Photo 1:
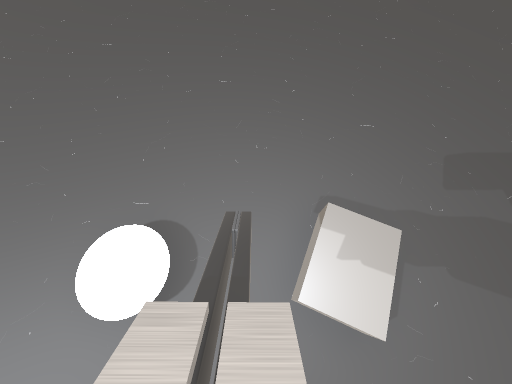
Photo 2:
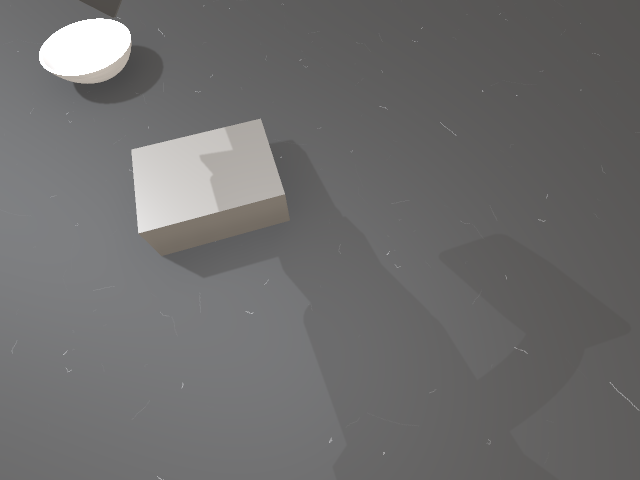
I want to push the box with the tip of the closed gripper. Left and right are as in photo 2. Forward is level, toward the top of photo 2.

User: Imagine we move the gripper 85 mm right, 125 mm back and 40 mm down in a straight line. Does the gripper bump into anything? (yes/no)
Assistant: no
